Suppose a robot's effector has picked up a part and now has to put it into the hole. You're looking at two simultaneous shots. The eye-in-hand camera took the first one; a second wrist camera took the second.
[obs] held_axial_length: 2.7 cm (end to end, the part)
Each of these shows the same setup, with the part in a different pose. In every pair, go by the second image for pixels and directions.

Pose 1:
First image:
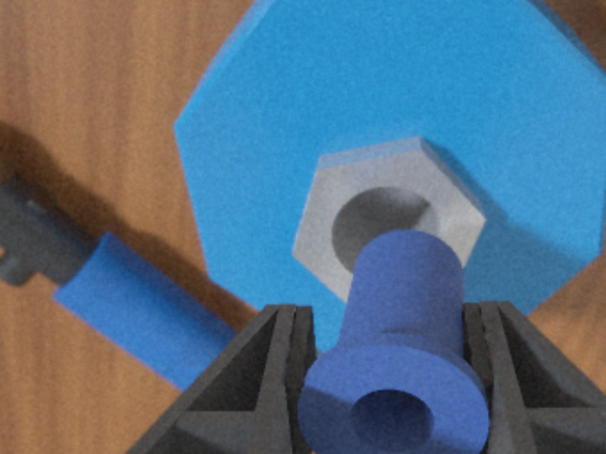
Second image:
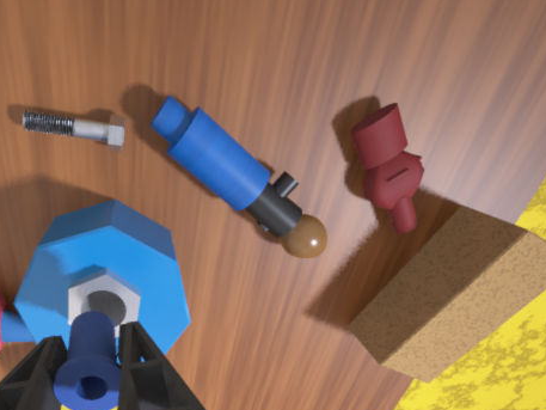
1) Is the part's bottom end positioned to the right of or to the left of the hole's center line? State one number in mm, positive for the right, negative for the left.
-2

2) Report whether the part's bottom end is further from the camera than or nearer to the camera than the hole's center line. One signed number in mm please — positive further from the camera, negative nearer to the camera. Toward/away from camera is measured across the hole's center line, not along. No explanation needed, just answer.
1

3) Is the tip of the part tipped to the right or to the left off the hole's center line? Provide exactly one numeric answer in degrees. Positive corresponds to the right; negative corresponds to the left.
-5

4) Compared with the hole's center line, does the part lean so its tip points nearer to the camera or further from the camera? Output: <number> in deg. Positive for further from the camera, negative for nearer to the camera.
2
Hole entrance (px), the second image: (103, 310)
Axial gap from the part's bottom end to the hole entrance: 11 mm

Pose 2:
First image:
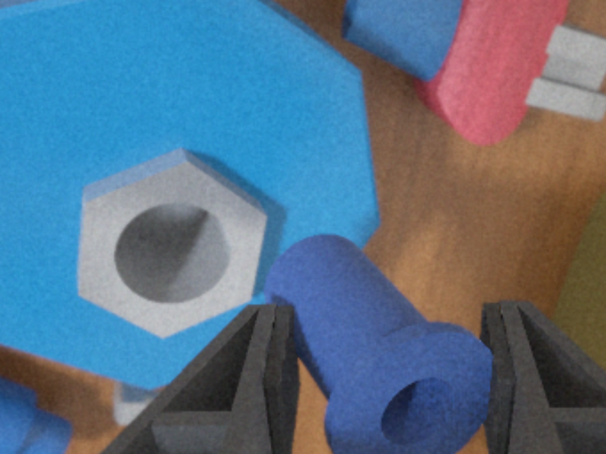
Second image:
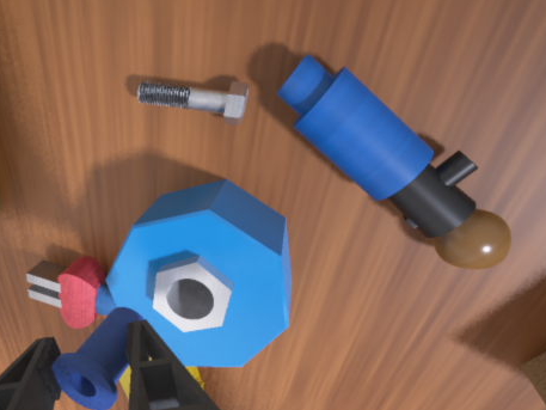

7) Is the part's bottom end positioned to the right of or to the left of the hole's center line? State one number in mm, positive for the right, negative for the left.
-13

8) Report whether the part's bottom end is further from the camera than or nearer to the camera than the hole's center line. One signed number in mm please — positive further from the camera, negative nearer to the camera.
9

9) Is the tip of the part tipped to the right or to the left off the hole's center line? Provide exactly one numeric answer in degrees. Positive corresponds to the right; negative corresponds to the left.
5

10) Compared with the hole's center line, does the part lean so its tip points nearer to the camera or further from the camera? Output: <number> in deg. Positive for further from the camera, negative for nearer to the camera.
-3
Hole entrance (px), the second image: (189, 299)
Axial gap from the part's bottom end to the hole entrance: 15 mm

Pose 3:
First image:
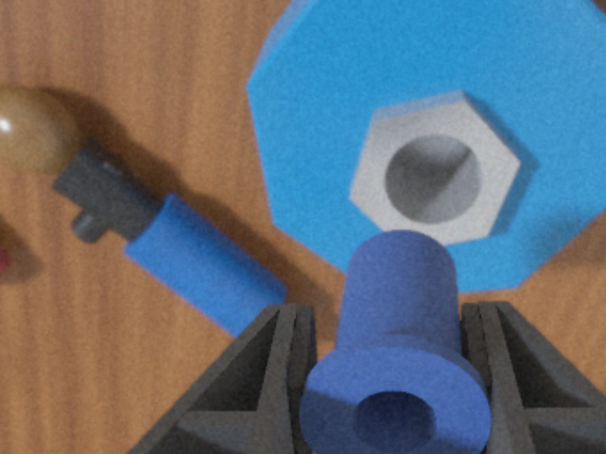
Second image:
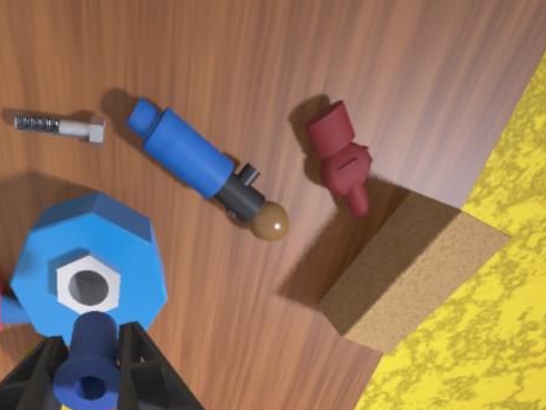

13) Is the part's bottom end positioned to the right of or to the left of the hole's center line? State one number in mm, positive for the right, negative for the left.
5

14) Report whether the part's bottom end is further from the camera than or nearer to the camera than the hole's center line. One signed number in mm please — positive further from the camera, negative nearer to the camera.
-2

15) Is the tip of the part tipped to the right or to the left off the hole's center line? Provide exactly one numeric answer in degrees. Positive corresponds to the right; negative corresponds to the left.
-3

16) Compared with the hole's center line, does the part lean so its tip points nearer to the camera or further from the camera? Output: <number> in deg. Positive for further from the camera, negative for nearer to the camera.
1
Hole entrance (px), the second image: (88, 288)
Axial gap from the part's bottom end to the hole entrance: 29 mm

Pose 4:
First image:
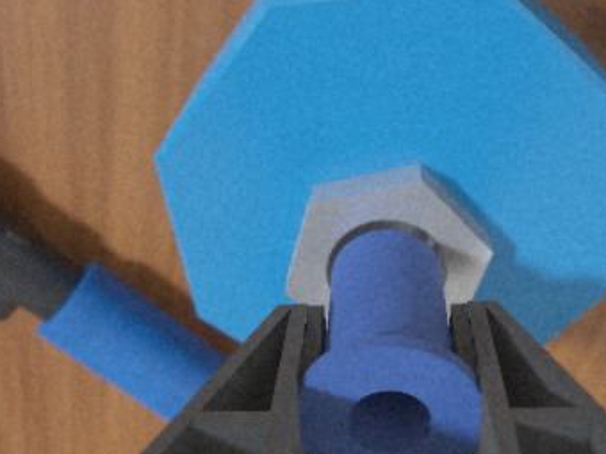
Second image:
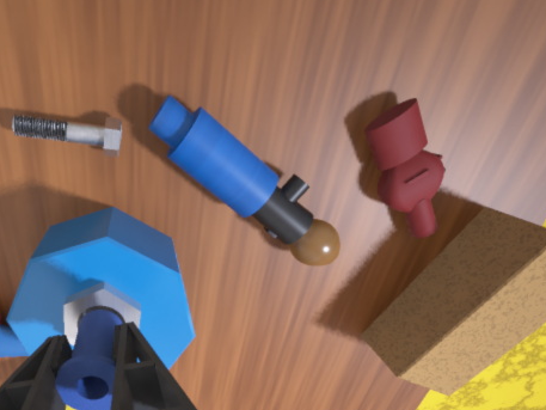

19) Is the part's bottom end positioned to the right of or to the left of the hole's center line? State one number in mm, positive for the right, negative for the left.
0

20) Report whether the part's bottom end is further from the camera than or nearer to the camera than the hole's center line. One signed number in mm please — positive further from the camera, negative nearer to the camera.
0

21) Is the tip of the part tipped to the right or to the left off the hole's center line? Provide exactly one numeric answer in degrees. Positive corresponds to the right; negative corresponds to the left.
0

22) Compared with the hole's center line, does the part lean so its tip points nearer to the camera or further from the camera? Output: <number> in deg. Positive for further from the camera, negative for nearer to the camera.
0
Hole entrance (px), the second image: (101, 326)
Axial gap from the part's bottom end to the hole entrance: 1 mm
